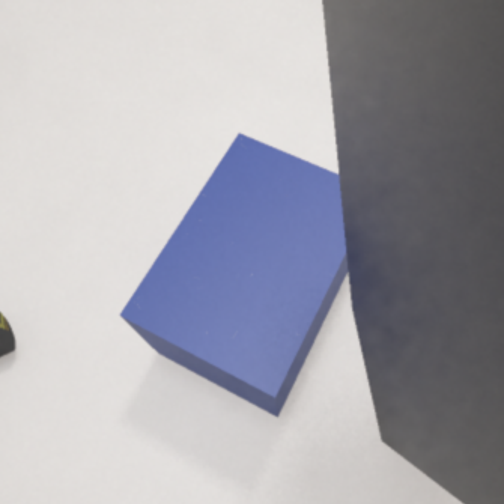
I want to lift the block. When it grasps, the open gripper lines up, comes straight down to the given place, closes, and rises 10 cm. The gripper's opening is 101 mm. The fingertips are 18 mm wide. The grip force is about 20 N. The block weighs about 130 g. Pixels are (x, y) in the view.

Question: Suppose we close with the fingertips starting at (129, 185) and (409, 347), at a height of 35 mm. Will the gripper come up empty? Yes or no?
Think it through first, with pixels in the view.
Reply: Way in: clear.
The fingers overlap it by 12 mm from their tips.
Width at the pads: 47 mm
Once gripped, the pads press on it about 5° from head-on.
Weight: about 130 g
Center of mass: (258, 278), 2 mm horizontally from the middle of where it's gripped
The pads can hold that.
Answer: No
